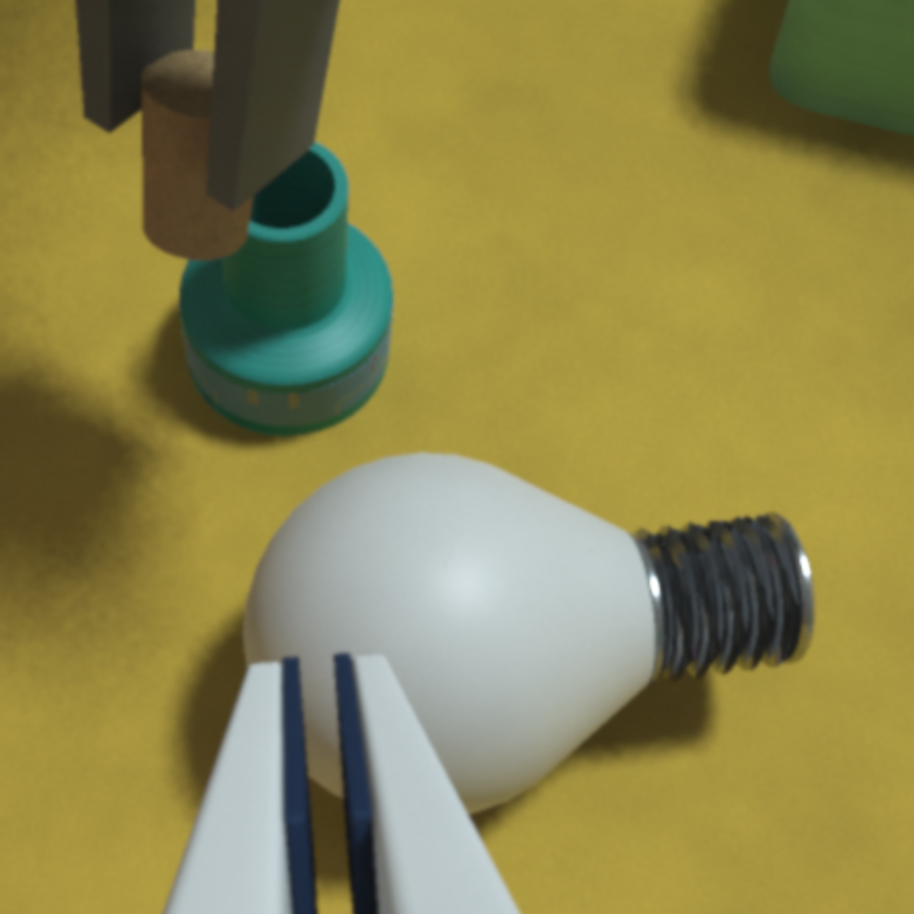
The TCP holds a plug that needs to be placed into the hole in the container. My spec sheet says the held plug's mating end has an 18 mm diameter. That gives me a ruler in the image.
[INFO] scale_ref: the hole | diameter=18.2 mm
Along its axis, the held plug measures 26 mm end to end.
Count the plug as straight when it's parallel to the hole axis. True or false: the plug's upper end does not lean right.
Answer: false
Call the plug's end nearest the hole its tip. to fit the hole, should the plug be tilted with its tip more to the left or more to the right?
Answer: right
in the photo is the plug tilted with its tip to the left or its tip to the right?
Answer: left
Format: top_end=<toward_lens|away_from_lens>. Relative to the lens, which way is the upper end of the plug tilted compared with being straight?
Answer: top_end=away_from_lens
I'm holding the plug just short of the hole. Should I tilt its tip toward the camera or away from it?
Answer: Away from the camera.
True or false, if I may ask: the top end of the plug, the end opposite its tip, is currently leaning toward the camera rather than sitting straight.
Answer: False
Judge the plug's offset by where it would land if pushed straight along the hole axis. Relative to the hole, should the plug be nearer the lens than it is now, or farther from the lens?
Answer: Farther
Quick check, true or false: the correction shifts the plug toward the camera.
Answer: False
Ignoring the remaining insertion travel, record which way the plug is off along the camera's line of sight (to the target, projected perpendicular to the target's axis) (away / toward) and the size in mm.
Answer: Toward, 15.1 mm
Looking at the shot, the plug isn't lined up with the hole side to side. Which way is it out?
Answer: Left
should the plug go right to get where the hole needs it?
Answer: yes
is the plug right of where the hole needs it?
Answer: no
